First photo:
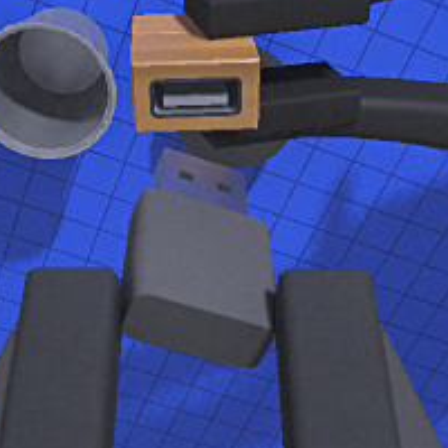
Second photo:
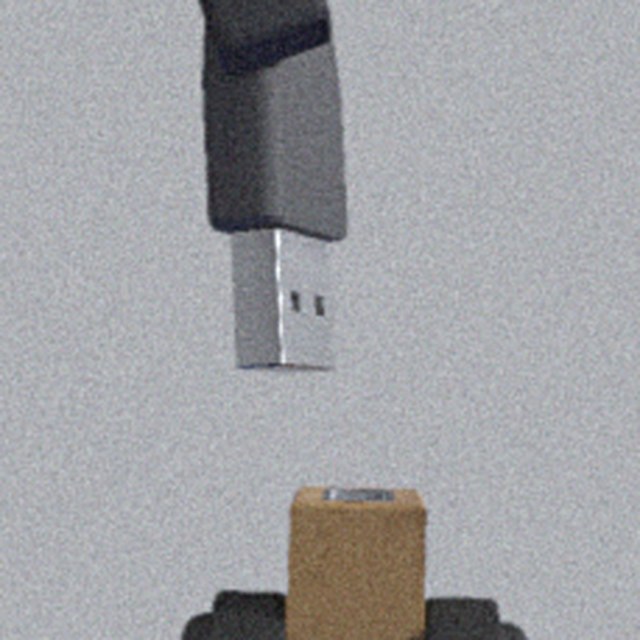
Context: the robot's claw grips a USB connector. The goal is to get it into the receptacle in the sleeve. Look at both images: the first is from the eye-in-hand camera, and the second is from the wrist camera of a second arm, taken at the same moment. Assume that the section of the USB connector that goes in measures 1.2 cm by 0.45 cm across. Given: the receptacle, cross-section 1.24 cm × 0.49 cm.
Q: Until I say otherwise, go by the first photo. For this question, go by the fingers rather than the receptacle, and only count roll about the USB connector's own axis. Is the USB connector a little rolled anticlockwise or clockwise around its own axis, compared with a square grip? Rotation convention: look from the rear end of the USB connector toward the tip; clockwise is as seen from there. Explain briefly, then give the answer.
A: Across its tip, its midline runs from (158, 158) to (238, 184)
Square in the fingers, that would run from (156, 171) to (242, 171)
So it's rolled about 21° clockwise
So: Clockwise
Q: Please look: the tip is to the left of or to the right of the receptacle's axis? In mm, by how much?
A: Left, 0.9 mm
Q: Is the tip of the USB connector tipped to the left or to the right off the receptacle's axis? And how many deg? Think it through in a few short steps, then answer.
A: Tip at (199, 171)
30 mm back along its center line: (198, 325)
If it were straight, that would be at (216, 308)
The difference has a component of 20.3 px to the left
At about 9.41 px/mm, that's 20.3 / 9.41 = 2.2 mm
Its rear end leans asin(2.2 / 30) = 4° that way, so its tip points to the right
So: Right, 4°
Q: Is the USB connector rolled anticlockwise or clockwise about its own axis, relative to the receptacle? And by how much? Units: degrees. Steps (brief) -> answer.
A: Across its tip, its midline runs from (158, 158) to (238, 184)
Matched to the receptacle, that would run from (156, 171) to (242, 171)
So it's rolled about 21° clockwise
So: Clockwise, 21°
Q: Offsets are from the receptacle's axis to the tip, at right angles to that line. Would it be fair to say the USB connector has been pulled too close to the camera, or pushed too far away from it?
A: pushed
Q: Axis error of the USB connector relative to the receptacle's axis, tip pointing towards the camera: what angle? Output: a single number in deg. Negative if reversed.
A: 4
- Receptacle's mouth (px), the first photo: (196, 97)
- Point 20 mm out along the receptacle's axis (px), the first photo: (204, 160)
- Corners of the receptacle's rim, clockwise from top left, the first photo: (153, 83), (238, 80), (237, 111), (154, 114)
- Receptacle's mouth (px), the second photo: (358, 495)
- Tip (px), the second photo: (287, 370)
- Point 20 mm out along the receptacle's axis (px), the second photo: (364, 267)
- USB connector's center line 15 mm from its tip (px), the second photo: (279, 201)
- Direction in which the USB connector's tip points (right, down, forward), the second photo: [0.05, 1.00, -0.07]
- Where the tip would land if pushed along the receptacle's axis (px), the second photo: (283, 492)
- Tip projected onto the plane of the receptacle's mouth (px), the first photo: (195, 137)
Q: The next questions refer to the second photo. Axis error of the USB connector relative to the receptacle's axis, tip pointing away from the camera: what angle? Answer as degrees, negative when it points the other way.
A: -4
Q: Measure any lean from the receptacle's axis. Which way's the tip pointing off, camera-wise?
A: Toward the camera.
